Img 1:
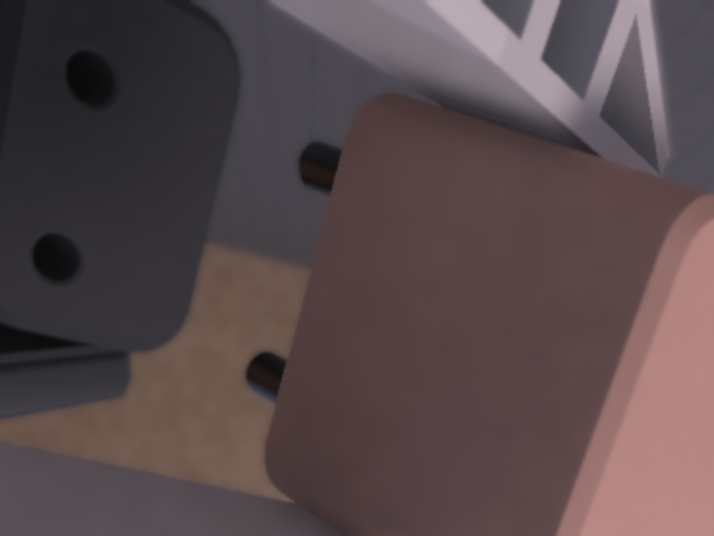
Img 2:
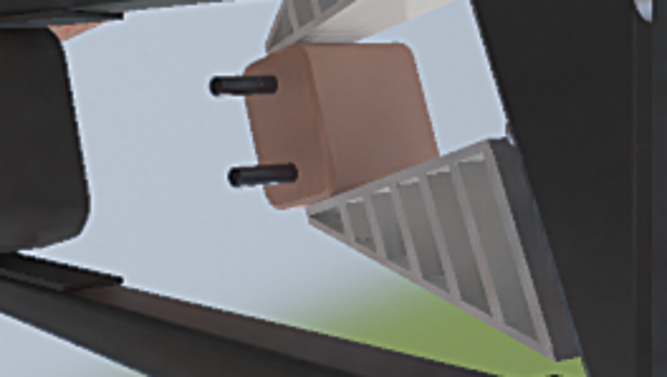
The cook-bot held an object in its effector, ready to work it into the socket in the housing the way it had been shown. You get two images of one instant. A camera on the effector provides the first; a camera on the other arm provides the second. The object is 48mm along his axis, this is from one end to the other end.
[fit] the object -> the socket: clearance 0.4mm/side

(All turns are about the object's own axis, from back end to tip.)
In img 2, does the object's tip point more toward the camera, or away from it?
Toward
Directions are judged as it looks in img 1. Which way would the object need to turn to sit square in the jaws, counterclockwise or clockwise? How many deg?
Clockwise, 2 degrees
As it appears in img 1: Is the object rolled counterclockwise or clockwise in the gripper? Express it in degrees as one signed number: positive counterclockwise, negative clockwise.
2
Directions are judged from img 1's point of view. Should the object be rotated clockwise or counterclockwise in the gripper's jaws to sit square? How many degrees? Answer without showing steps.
Clockwise, 2 degrees
